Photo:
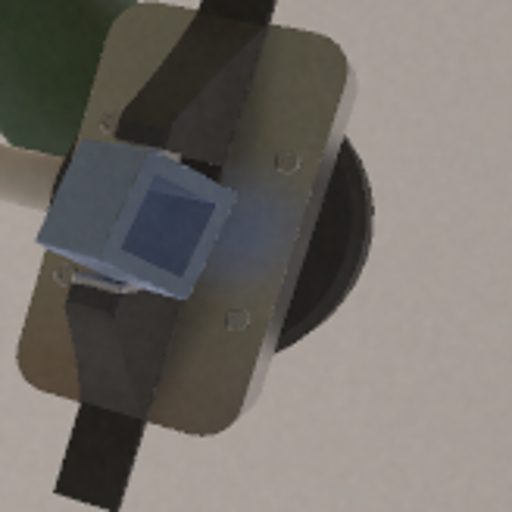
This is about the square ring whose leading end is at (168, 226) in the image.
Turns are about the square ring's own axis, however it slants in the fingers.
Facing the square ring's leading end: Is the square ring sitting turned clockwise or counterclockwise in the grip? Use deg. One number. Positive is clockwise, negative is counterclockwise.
11
